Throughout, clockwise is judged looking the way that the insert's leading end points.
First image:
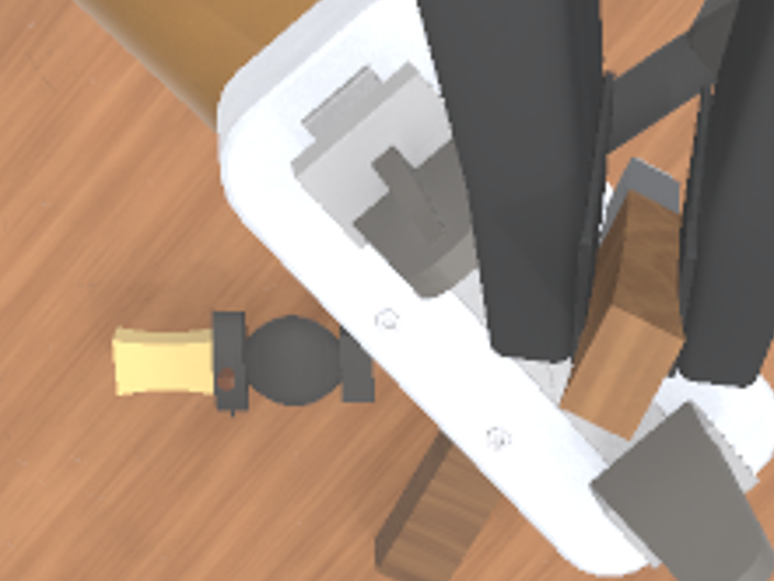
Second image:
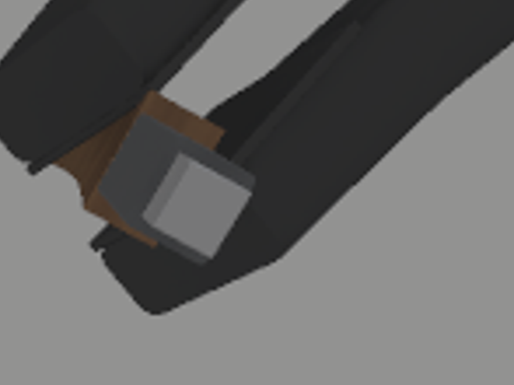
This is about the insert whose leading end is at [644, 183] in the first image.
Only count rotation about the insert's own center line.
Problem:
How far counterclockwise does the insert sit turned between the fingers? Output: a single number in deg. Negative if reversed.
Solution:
-19.9
